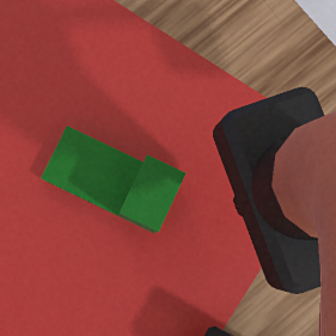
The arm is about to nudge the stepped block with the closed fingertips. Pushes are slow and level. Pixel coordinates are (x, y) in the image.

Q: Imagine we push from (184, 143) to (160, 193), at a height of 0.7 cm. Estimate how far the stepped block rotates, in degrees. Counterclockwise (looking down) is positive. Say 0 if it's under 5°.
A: -28
